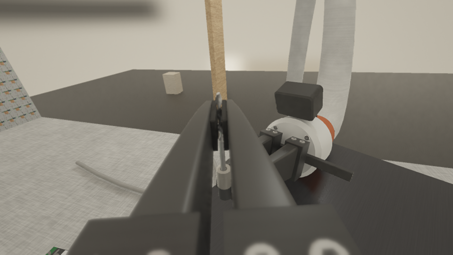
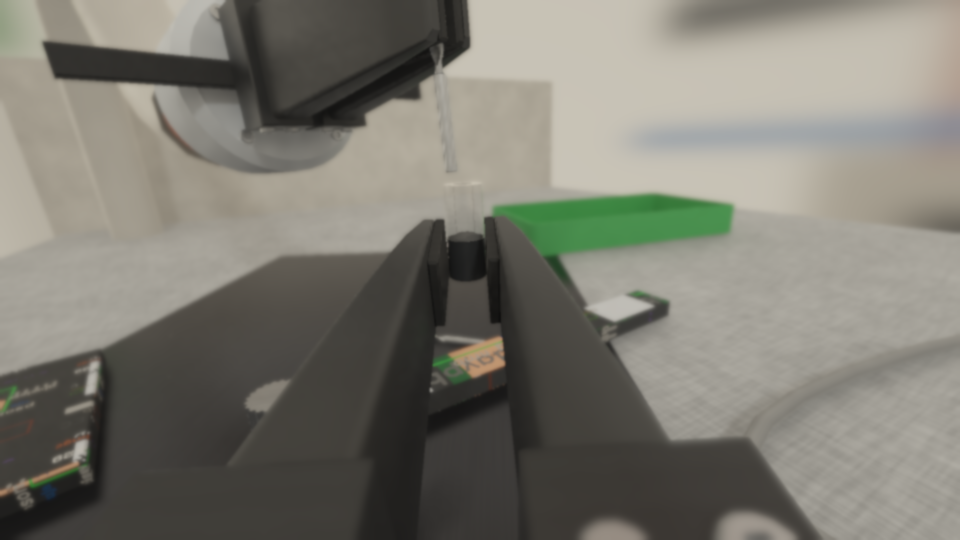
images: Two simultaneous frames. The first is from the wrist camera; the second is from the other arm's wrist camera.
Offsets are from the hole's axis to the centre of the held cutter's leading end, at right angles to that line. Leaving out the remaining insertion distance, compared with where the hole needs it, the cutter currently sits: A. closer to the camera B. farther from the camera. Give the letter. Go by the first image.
A
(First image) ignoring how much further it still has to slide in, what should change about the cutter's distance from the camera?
make it farther
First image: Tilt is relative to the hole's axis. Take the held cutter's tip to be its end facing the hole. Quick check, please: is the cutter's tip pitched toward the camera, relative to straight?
No
